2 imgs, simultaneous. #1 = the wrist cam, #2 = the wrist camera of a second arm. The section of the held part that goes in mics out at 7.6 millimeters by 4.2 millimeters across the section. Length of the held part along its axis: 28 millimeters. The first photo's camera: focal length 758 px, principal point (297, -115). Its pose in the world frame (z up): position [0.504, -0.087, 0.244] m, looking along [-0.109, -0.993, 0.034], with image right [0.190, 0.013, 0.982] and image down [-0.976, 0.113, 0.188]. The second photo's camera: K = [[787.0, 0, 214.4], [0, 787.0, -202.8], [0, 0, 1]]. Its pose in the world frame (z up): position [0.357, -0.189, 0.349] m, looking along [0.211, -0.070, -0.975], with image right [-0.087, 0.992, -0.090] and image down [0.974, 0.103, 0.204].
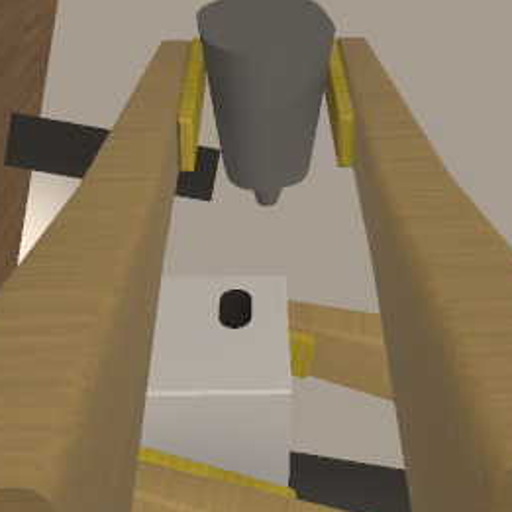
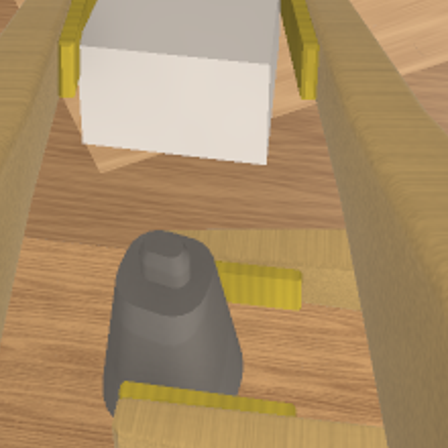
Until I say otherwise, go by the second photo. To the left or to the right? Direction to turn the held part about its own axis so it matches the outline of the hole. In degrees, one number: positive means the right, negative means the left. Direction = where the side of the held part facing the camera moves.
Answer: 10.9
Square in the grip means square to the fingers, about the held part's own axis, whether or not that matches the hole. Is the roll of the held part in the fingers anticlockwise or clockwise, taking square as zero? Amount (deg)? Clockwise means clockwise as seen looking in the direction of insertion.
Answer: Anticlockwise, 10.9°
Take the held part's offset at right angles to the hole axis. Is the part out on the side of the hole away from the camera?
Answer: No
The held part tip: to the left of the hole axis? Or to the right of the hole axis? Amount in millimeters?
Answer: Right, 0.6 mm
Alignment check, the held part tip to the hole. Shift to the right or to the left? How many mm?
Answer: Left, 0.6 mm
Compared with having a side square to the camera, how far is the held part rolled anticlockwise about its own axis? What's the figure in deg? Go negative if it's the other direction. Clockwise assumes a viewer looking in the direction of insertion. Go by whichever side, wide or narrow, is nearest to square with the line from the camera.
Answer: 26.7
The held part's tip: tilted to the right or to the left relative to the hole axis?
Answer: Left
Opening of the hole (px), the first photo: (235, 308)
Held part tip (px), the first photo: (265, 194)
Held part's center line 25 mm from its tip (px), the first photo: (264, 41)
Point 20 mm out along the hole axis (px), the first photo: (238, 194)
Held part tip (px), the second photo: (163, 244)
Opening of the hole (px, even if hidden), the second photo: (155, 106)
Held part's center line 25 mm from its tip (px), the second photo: (172, 358)
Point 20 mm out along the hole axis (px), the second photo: (158, 213)
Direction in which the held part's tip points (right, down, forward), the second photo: [-0.03, -0.92, -0.38]
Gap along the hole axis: 21.0 mm
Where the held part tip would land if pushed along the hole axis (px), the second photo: (160, 130)
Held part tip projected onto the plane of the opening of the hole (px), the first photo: (261, 315)
